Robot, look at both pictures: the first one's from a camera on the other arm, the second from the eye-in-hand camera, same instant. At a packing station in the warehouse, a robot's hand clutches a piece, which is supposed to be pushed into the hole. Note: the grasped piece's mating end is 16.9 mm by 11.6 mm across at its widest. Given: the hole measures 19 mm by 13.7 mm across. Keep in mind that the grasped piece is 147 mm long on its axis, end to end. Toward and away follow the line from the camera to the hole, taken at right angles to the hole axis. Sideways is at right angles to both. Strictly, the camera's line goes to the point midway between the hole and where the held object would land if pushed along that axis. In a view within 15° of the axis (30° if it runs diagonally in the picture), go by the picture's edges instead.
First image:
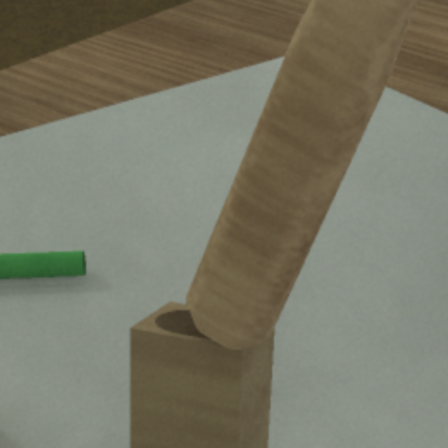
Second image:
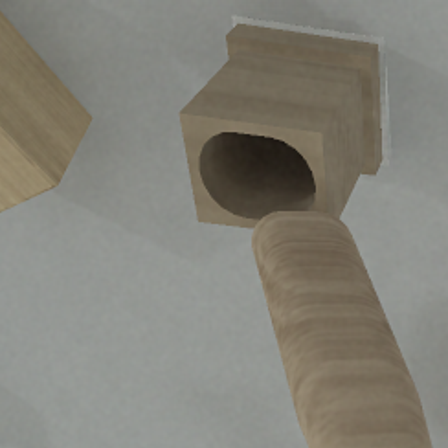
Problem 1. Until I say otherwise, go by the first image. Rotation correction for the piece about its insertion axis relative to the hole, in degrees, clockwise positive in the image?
-2
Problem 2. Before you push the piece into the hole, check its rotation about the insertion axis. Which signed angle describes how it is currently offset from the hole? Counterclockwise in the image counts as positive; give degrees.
-2°
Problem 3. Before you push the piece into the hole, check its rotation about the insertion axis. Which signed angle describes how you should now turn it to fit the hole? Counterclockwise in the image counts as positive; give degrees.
+2°
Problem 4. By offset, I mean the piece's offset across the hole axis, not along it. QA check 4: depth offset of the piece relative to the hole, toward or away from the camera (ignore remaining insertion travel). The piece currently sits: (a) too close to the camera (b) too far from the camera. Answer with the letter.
a
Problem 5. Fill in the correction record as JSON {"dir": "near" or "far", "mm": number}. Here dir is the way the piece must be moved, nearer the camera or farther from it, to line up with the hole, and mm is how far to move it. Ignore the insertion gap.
{"dir": "far", "mm": 9.8}
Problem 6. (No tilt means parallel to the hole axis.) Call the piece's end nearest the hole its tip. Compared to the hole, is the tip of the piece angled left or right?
Left.
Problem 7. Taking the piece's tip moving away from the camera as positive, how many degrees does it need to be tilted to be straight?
-8°
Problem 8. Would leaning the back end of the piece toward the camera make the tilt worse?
Yes
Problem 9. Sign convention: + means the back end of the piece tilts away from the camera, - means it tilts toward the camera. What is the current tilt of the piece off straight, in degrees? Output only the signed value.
-8
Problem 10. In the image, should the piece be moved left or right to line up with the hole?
Left
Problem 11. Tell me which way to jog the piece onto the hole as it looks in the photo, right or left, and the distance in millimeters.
Left, 3.1 millimeters
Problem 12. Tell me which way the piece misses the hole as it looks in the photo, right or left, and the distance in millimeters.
Right, 3.1 millimeters
